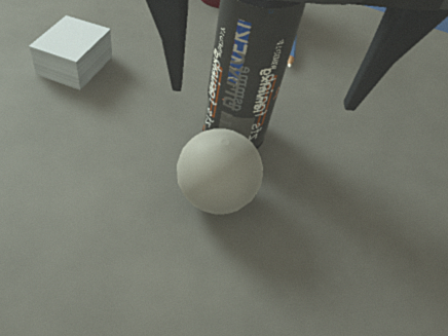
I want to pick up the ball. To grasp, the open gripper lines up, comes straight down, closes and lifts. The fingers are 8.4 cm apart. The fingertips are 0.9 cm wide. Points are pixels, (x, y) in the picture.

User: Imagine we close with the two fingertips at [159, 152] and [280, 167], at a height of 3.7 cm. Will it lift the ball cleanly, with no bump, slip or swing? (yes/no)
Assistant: yes
